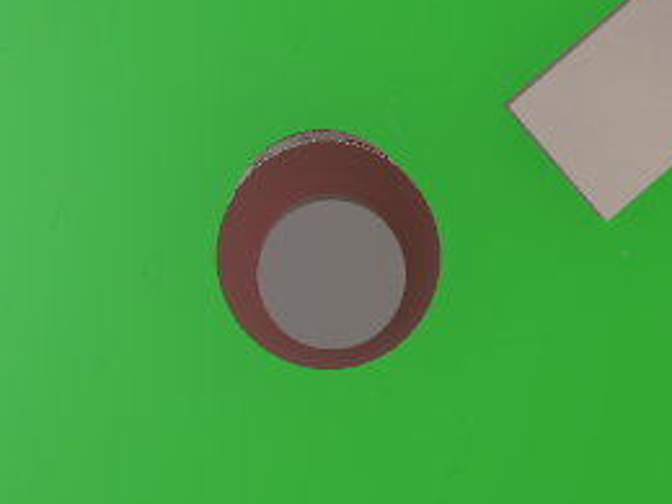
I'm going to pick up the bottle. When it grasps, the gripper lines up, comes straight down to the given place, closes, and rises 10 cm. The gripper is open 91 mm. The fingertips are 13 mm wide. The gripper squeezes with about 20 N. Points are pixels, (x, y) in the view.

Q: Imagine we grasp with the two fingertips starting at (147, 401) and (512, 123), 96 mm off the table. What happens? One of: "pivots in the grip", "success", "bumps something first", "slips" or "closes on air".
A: success
